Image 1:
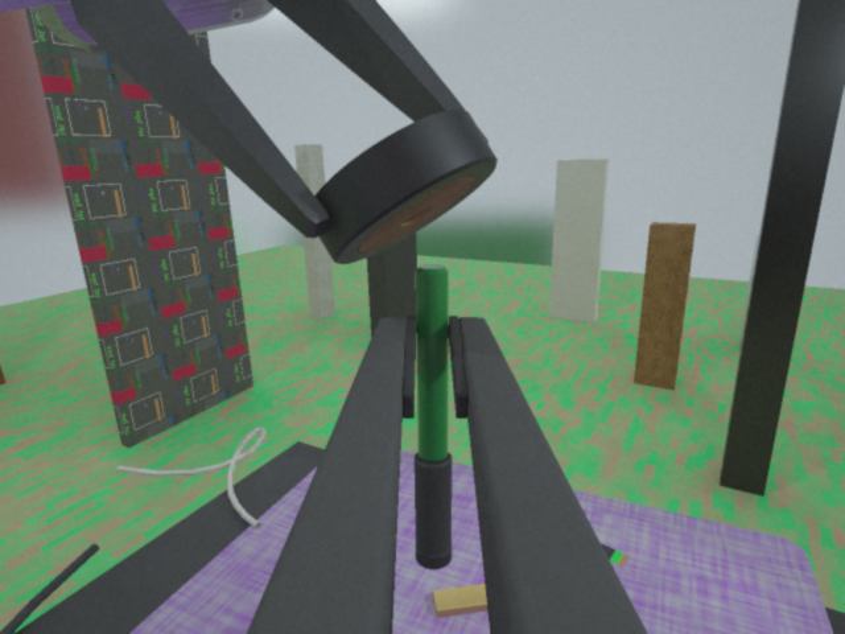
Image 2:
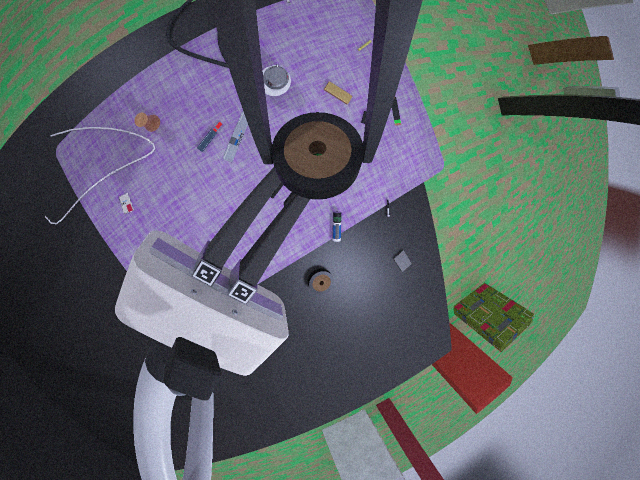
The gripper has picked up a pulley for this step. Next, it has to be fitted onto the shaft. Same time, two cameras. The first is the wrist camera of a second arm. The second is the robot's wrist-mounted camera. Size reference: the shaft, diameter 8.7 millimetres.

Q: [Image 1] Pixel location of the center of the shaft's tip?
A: (431, 266)
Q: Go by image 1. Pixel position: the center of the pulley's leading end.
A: (417, 216)
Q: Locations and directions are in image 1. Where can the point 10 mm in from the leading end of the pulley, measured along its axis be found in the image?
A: (396, 181)
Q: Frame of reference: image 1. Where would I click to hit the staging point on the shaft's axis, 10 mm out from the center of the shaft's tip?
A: (431, 227)
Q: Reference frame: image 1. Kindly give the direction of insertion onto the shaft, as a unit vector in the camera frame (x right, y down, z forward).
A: [0.01, 0.96, 0.30]
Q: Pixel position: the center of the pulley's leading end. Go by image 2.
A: (317, 160)
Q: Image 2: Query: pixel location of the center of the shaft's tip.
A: (318, 159)
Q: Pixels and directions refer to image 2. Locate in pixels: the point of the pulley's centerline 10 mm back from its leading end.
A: (317, 151)
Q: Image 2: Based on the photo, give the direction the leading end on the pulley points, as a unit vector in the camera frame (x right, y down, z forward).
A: [0.00, 0.19, 0.98]
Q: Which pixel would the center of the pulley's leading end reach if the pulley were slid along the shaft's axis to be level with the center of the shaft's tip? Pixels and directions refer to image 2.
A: (311, 159)
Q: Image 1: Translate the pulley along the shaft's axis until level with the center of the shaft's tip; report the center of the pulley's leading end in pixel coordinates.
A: (417, 268)
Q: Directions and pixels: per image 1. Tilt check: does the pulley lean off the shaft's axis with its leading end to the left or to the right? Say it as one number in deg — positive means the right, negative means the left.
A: 31
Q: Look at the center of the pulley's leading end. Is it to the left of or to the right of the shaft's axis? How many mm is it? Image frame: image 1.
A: Left, 3.6 mm
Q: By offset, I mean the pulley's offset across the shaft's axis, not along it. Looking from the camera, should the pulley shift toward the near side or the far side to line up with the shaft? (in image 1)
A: Far side
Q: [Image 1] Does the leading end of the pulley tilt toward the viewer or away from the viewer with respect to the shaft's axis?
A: Toward
